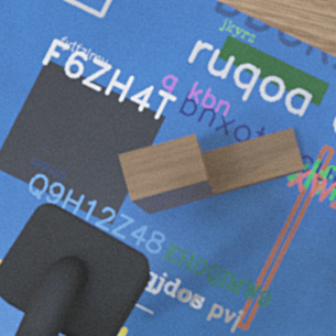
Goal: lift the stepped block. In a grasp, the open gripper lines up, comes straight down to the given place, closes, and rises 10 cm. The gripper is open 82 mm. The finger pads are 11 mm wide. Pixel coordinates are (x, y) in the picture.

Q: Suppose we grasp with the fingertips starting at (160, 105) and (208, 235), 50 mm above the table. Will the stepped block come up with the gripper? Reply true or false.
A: true
